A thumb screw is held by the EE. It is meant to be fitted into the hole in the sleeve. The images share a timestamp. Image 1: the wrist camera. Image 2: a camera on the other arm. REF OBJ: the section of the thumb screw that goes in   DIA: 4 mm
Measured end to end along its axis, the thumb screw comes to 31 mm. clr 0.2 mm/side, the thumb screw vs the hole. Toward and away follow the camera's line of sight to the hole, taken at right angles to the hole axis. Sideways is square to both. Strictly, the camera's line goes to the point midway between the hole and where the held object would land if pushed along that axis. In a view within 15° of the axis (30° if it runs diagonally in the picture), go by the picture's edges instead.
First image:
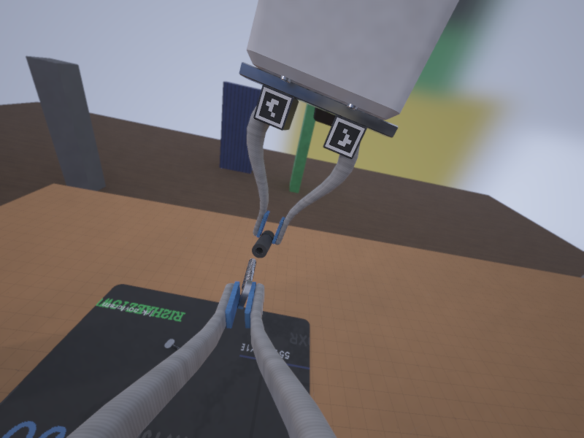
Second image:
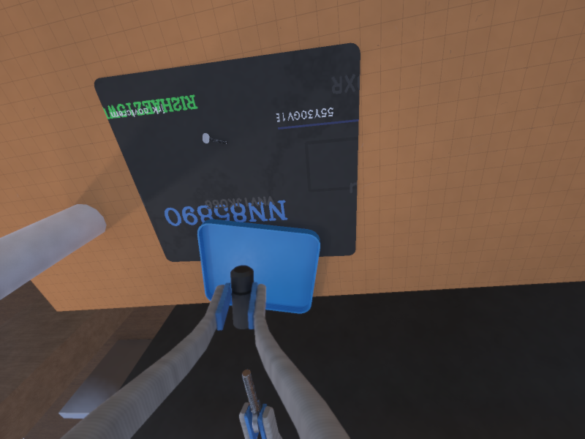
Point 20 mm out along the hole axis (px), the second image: (245, 357)

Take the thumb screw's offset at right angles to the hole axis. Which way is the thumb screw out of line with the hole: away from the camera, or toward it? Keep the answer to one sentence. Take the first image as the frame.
It is out of line toward the camera.

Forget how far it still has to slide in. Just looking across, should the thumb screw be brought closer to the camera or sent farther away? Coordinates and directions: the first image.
farther away
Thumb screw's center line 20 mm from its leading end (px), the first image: (246, 284)
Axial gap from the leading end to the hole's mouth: 23.0 mm
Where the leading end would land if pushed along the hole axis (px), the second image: (244, 330)
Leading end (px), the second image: (246, 372)
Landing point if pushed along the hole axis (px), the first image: (263, 244)

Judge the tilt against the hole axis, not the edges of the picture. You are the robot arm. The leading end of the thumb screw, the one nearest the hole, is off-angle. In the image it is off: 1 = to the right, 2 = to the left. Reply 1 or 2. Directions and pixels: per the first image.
2

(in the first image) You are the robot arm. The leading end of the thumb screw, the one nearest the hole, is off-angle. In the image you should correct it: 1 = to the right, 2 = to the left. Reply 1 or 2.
1
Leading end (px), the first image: (252, 261)
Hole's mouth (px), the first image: (259, 251)
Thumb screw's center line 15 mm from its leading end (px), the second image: (252, 397)
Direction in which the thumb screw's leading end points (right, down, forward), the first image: [-0.03, -0.34, 0.94]
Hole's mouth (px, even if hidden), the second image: (244, 321)

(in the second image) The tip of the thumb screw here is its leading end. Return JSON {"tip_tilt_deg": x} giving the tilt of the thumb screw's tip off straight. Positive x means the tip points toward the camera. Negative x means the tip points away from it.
{"tip_tilt_deg": -2}

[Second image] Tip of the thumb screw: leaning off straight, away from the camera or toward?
Away
